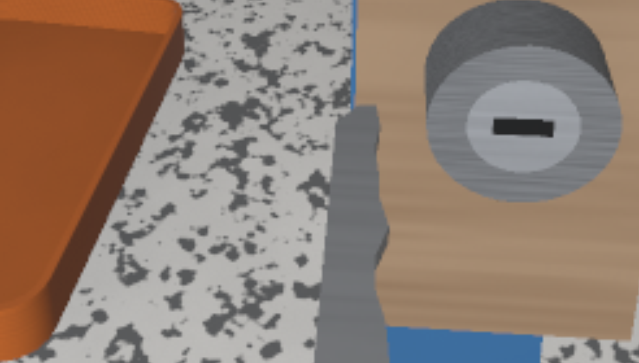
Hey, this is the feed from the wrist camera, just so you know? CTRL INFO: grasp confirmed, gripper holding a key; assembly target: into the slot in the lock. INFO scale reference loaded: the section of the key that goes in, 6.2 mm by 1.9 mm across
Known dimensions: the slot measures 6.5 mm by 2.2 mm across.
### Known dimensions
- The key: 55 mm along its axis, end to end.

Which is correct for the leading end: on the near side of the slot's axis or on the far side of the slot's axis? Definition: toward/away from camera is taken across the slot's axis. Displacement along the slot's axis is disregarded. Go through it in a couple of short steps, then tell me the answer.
Leading end at (367, 112), slot at (523, 127)
Gap along the axis ≈ 3.2 mm
Pushed straight in, it lands at (368, 93)
Its miss has a component of 38.4 px to the near side
Scale that way ≈ 7.6 px/mm
Offset = 38.4 / 7.6 = 5.1 mm
Final answer: near side
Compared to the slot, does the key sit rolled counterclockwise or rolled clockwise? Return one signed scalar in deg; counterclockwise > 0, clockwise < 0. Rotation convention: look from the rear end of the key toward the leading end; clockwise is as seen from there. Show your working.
Across its leading end, its midline runs from (358, 112) to (375, 113)
Matched to the slot, that would run from (358, 112) to (375, 113)
So it's rolled about 0°
Final answer: 0
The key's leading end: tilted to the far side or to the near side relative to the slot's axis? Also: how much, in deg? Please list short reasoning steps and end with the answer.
Leading end at (367, 112)
30 mm back along its center line: (354, 356)
If it were straight, that would be at (355, 356)
The difference has a component of 0.4 px to the near side
At about 9.35 px/mm, that's 0.4 / 9.35 = 0.0 mm
Its rear end leans asin(0.0 / 30) = 0° that way
Final answer: 0°
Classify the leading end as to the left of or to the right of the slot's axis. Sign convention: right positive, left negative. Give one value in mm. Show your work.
Leading end at (367, 112), slot at (523, 127)
Gap along the axis ≈ 3.2 mm
Pushed straight in, it lands at (368, 93)
Its miss has a component of 153.2 px left
Scale that way ≈ 9.35 px/mm
Offset = 153.2 / 9.35 = 16.4 mm
Final answer: -16.4
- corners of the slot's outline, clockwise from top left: (493, 117), (555, 120), (553, 137), (492, 134)
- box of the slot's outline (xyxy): [492, 117, 555, 137]
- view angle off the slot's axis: 39°
